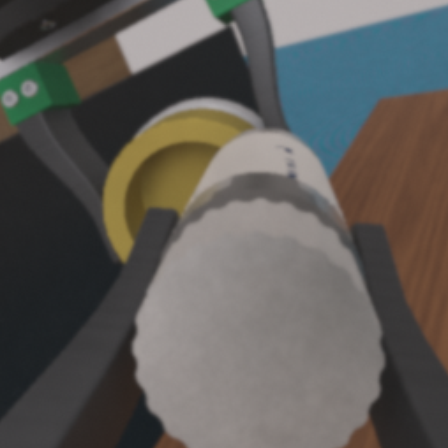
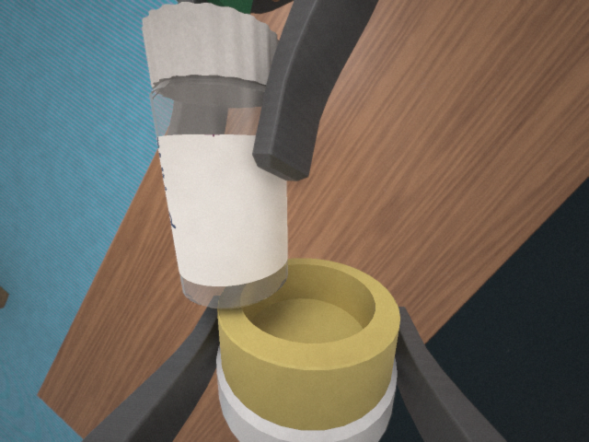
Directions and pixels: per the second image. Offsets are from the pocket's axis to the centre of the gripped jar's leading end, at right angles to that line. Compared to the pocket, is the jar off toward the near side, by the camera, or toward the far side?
Toward the far side, 6 mm.

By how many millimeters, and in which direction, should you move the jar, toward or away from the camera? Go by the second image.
6 mm toward the camera

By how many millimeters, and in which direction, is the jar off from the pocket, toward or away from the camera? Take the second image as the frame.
6 mm away from the camera

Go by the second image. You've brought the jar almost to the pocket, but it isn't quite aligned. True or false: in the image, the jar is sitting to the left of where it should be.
True

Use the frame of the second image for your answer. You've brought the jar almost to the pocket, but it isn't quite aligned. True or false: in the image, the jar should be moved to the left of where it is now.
False

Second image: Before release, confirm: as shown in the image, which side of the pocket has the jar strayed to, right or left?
Left

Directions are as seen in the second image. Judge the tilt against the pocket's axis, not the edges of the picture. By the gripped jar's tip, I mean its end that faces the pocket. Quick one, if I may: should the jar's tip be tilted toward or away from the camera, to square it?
Toward

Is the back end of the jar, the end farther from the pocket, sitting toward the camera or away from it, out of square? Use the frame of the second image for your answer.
Toward the camera

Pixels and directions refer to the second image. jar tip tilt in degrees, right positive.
2
